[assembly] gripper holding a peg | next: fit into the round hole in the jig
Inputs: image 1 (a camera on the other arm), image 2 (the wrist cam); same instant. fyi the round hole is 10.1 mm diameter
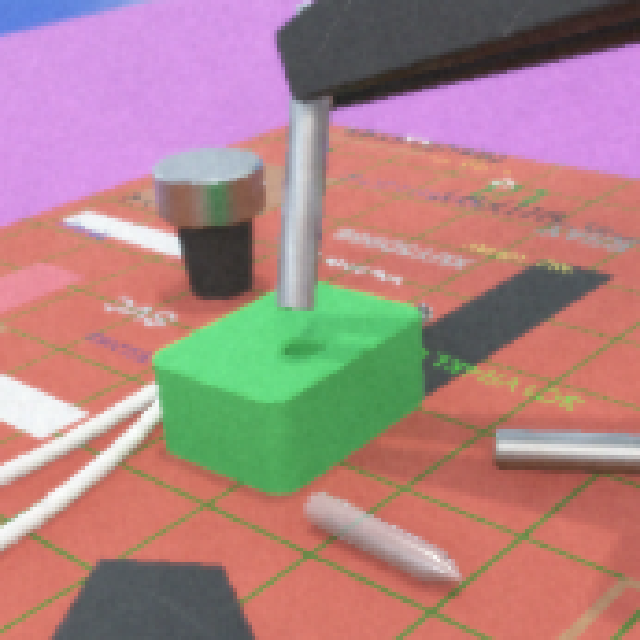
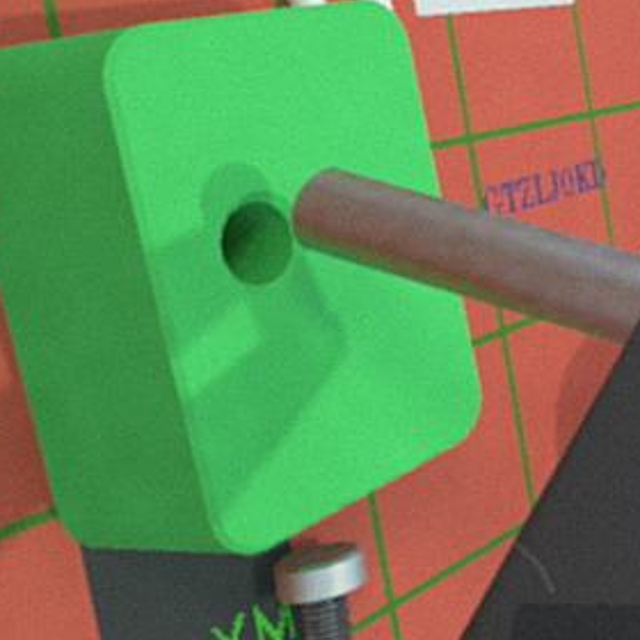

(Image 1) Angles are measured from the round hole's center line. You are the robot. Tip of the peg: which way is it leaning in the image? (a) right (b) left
b

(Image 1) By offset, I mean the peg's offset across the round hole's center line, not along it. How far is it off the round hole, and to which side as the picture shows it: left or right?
1.3 mm to the left

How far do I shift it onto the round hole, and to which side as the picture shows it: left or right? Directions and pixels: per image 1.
1.3 mm to the right

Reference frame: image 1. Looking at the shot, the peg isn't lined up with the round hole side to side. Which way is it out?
Left

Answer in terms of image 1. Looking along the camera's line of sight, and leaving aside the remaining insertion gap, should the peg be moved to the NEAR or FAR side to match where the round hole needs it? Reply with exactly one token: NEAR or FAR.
FAR

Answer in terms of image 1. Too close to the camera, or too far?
Too close.

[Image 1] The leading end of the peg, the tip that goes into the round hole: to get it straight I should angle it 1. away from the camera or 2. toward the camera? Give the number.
1

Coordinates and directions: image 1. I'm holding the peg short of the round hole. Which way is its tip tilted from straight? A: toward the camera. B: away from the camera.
A

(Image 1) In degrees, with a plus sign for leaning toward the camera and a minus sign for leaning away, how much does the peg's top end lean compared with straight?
-19°
